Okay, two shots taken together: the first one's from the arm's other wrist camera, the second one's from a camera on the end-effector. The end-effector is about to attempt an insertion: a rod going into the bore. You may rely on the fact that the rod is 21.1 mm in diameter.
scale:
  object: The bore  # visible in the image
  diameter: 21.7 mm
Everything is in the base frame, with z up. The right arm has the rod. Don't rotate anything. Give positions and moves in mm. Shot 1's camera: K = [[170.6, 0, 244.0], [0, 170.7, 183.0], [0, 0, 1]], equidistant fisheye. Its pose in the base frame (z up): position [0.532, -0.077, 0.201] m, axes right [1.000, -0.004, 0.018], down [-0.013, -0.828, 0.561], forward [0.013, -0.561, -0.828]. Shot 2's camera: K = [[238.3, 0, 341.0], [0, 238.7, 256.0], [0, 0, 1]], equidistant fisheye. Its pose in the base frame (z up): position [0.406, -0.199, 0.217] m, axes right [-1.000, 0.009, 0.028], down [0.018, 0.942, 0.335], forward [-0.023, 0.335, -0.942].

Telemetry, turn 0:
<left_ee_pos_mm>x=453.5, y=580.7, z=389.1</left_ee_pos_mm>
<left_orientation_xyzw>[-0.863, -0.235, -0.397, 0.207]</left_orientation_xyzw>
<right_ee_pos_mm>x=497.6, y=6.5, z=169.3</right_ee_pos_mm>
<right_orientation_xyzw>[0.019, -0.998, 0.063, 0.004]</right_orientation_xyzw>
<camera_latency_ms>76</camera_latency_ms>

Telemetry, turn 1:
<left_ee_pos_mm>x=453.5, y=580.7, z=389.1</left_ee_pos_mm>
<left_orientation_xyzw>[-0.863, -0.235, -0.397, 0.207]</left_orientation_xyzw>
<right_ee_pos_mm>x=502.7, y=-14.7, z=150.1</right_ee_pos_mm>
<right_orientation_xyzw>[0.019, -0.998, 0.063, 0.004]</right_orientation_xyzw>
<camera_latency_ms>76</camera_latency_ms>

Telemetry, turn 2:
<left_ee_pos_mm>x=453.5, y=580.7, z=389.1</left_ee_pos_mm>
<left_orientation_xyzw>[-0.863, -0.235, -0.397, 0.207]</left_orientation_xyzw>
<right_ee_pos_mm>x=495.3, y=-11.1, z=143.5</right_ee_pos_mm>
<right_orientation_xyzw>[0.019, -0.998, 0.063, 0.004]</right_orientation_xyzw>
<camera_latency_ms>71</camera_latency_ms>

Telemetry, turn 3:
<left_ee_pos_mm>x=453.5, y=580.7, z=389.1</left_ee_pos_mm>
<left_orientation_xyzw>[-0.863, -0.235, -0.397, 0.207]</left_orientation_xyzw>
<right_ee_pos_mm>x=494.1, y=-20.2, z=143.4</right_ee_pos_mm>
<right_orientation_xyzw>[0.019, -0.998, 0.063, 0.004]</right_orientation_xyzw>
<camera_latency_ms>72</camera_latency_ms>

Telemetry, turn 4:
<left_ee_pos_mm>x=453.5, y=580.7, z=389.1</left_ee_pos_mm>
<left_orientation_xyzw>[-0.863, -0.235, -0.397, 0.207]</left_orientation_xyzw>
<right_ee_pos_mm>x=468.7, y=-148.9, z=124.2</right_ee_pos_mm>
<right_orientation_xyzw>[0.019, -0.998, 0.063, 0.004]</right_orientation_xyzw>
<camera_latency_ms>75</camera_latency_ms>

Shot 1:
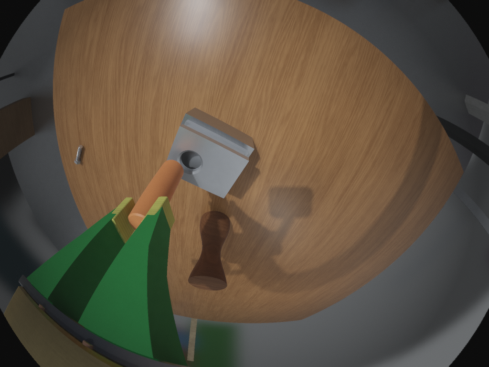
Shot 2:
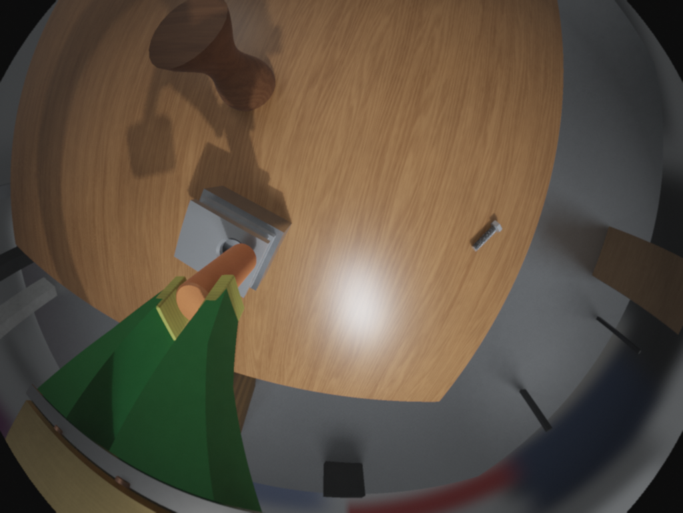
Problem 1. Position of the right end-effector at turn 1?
x=502.7, y=-14.7, z=150.1
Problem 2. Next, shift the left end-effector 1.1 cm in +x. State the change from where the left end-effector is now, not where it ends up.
x=11.0, y=0.0, z=0.0
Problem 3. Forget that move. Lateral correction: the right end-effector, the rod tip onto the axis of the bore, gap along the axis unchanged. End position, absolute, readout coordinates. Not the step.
x=482.2, y=-148.1, z=124.2
